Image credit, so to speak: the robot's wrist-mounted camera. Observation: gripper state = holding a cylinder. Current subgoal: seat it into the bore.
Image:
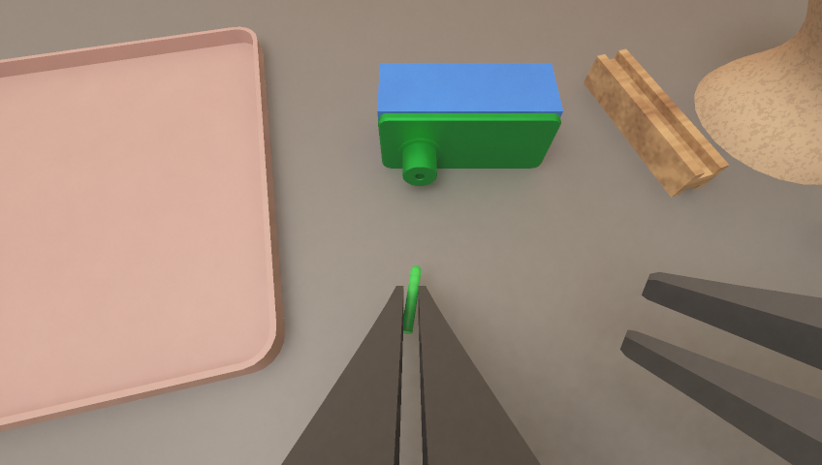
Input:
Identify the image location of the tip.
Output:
[416, 266]

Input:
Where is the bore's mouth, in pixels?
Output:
[419, 176]

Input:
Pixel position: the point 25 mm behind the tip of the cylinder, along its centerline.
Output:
[407, 327]

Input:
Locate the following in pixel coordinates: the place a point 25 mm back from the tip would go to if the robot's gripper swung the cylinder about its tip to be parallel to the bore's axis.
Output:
[417, 328]

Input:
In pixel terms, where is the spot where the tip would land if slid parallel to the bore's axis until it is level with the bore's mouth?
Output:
[416, 173]

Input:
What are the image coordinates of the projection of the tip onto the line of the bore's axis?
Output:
[420, 268]

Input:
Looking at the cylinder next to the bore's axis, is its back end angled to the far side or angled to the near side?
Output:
Near side

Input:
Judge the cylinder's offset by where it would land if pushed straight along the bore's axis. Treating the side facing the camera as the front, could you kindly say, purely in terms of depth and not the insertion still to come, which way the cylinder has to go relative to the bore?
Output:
Toward the back

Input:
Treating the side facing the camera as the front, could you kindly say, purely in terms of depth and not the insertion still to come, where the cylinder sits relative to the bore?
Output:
In front of it

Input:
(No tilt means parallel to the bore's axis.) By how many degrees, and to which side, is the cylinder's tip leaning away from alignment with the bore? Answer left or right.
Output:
8 degrees, right

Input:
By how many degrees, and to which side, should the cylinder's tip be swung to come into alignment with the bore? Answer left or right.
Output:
8 degrees, left
